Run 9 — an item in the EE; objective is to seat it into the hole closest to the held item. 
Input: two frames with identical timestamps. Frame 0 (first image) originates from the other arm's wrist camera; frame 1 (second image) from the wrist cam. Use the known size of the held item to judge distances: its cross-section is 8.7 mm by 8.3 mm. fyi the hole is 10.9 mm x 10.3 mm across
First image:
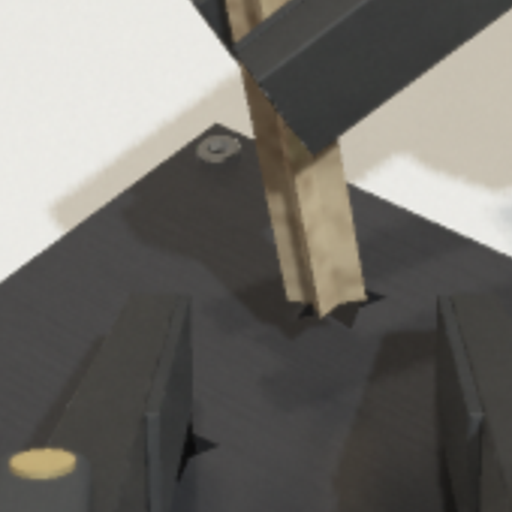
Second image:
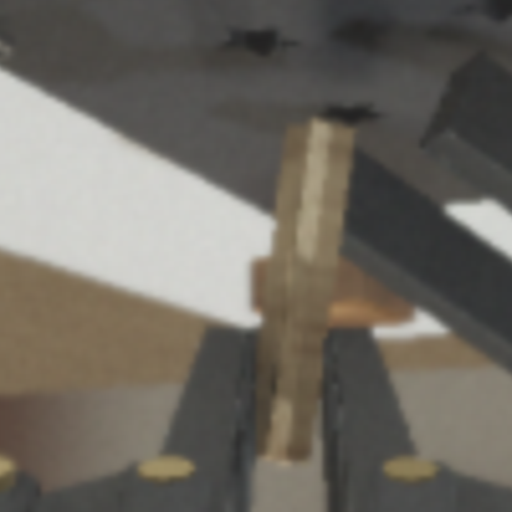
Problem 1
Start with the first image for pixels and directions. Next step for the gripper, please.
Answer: Swing the item's tail end 5 deg right and 5 deg closer to the camera, pivoting on its tip. Roll it 24 deg counterclockwise, as seen from its tail end. Move the item 1 mm right and 9 mm farther from the camera. Then guide it straight in.
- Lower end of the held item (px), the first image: (328, 291)
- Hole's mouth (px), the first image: (338, 297)
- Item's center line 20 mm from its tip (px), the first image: (299, 134)
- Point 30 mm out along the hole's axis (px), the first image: (322, 82)
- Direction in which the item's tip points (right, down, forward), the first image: [0.14, 0.75, 0.65]
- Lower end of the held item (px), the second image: (324, 129)
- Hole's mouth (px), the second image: (258, 40)
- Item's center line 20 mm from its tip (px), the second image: (302, 291)
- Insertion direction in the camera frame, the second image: [0.01, -0.99, 0.10]
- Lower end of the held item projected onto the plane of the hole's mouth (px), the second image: (325, 56)
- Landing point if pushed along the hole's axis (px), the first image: (333, 353)
